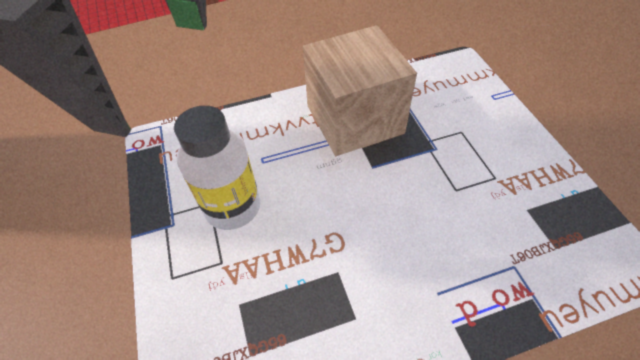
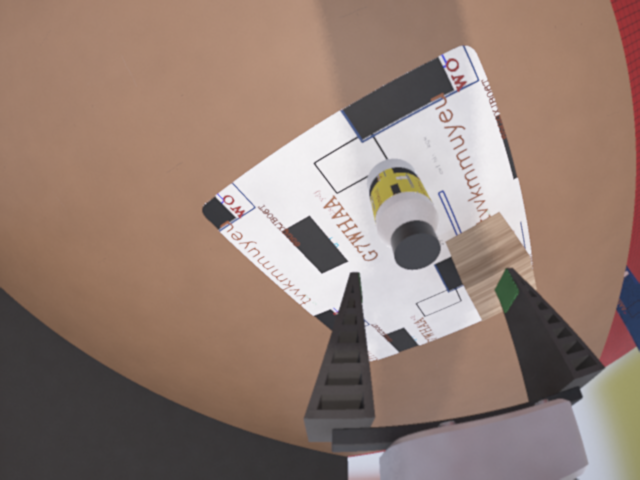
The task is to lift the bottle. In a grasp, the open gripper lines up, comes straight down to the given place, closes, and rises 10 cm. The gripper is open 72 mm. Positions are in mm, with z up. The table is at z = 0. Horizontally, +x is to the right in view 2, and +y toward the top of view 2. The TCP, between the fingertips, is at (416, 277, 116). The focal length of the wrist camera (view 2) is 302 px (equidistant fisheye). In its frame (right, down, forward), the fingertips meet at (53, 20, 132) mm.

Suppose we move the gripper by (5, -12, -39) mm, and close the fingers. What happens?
It's held firmly, and lifts cleanly.
